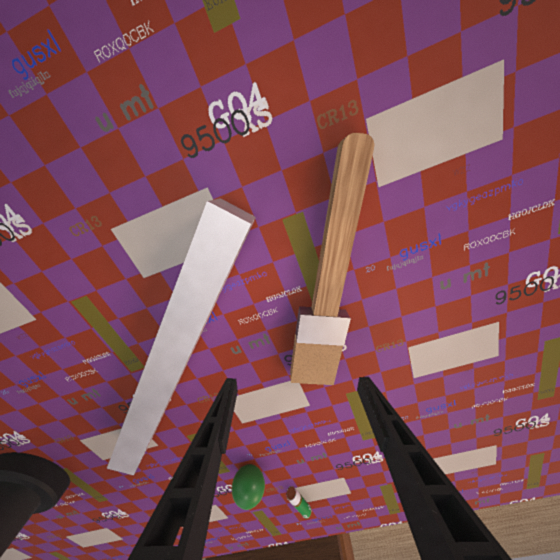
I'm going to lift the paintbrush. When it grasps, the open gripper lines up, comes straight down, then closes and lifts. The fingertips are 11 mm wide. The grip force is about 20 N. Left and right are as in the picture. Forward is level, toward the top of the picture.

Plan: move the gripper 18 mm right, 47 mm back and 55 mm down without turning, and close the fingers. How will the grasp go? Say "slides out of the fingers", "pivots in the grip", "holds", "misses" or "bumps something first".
holds

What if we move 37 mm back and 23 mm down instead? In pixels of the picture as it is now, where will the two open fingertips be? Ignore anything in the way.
[246, 395] and [340, 394]

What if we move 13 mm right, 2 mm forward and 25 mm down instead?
[262, 351] and [365, 350]
